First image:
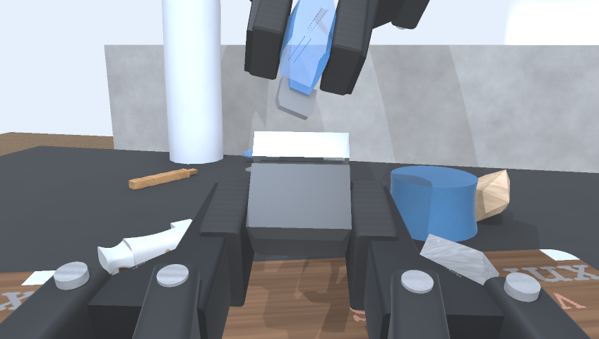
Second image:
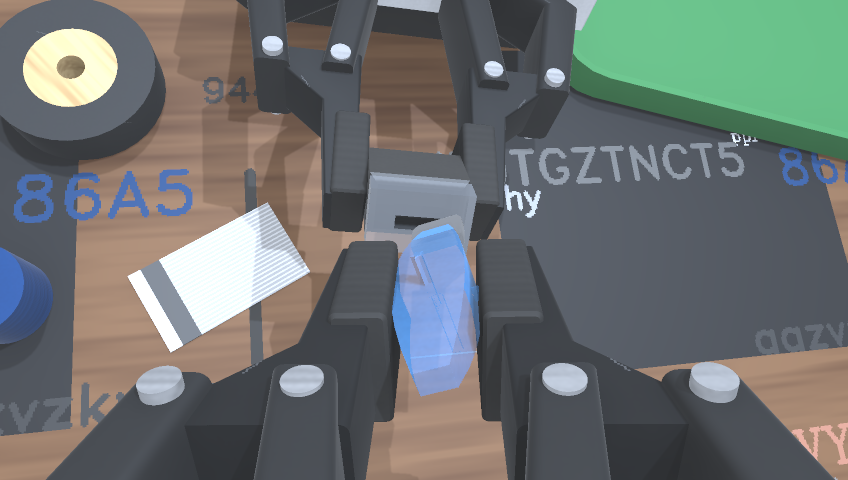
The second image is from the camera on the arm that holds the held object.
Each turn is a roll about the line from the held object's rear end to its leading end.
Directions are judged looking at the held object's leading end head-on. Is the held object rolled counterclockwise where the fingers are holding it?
No
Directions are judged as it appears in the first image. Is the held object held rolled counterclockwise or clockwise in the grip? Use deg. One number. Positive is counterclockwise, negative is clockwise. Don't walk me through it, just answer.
-17
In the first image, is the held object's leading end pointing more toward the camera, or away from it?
Toward
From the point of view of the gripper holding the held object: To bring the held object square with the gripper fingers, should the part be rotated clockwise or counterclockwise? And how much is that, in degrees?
17 degrees clockwise
